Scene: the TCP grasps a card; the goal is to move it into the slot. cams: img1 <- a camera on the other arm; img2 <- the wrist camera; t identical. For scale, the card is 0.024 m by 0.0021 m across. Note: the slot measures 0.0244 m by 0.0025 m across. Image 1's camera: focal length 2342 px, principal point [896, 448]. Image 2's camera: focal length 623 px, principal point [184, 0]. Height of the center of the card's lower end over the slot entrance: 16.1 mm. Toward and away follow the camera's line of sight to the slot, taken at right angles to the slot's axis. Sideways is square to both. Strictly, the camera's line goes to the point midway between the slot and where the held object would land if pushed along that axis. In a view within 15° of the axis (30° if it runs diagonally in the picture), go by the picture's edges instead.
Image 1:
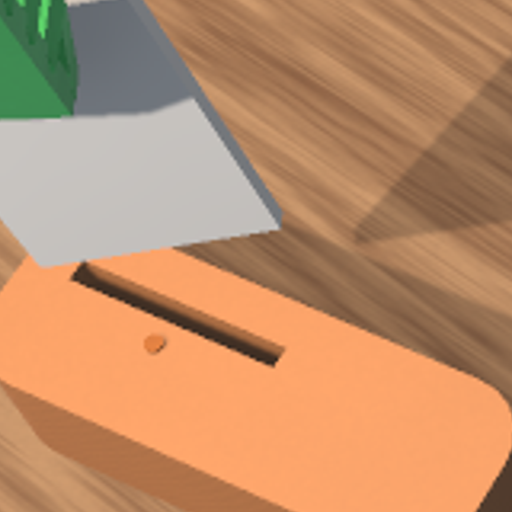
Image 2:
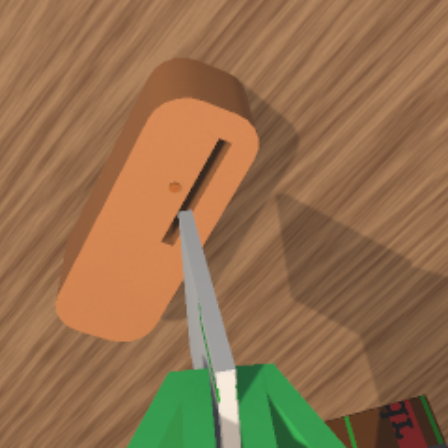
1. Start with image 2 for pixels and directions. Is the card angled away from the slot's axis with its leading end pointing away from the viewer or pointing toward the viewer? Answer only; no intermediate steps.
Away
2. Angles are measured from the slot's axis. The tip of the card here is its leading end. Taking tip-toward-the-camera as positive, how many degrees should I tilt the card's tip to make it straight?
10 degrees
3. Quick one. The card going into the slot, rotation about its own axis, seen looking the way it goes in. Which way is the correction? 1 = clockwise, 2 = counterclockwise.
1
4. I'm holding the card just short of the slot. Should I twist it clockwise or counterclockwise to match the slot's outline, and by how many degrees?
Clockwise, 29 degrees.
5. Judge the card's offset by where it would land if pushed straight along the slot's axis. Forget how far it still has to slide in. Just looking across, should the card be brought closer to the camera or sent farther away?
closer
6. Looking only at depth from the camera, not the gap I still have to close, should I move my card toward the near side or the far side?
Toward the near side.
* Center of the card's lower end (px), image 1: [162, 241]
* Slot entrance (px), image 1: [176, 313]
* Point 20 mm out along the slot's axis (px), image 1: [116, 203]
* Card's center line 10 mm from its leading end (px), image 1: [113, 175]
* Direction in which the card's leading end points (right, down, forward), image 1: [0.19, 0.53, 0.83]
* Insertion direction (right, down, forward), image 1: [0.01, 0.46, 0.89]
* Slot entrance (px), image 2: [195, 194]
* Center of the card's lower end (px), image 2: [190, 280]
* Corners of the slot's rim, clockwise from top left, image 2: [219, 138], [232, 143], [173, 246], [160, 242]
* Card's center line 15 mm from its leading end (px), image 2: [206, 351]
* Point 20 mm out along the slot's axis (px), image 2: [203, 282]
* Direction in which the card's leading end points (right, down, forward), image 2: [-0.13, -0.19, 0.97]
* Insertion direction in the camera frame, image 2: [-0.04, -0.37, 0.93]
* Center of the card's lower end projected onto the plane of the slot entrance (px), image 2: [186, 209]
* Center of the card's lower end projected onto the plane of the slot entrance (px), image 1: [208, 327]
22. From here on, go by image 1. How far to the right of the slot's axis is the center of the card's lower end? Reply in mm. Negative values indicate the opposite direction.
2
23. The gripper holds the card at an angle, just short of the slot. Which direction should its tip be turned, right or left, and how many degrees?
Left, 6 degrees
